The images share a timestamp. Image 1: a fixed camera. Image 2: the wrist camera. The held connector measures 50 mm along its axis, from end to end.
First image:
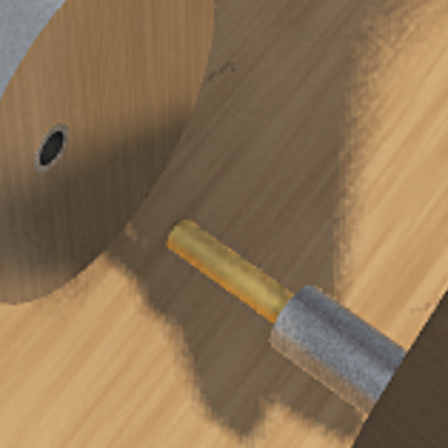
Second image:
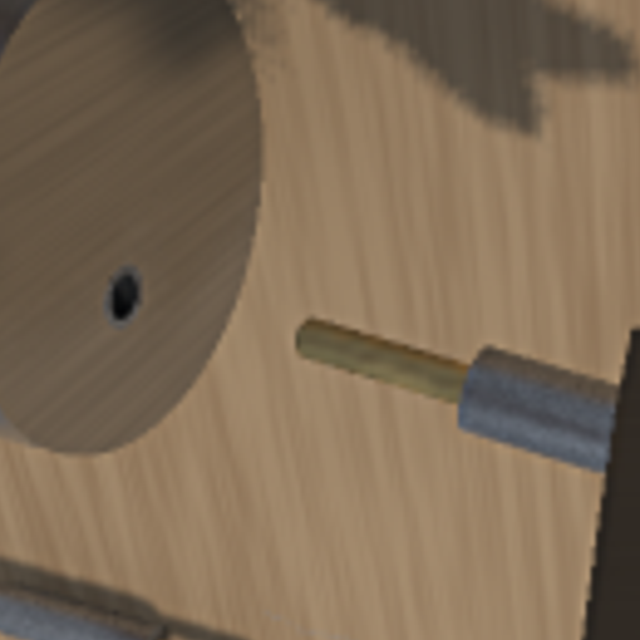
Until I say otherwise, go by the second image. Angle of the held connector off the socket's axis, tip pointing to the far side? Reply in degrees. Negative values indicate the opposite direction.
-4
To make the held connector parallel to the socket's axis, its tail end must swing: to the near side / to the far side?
Near side
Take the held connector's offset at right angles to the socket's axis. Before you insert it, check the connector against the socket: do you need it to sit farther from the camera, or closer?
Closer
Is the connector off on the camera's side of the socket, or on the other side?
the other side
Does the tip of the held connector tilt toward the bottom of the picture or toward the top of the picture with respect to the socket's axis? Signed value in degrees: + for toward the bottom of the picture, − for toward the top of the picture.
-5
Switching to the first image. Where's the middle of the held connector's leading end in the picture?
(175, 231)
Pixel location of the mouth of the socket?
(51, 148)
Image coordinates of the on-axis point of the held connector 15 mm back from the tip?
(274, 301)
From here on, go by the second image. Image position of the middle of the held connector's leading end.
(301, 335)
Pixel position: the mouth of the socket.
(123, 297)
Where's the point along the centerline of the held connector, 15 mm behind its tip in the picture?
(446, 379)
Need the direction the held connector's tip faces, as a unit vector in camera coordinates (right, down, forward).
[-0.93, -0.28, 0.23]
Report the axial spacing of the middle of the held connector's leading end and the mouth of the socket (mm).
18.8
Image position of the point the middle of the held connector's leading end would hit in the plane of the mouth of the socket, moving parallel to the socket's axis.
(131, 299)
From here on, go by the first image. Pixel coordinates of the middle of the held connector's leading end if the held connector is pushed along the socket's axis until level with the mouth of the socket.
(47, 158)
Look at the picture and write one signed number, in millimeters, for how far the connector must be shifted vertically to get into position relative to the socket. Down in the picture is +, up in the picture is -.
-1.3 mm
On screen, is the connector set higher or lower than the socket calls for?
lower
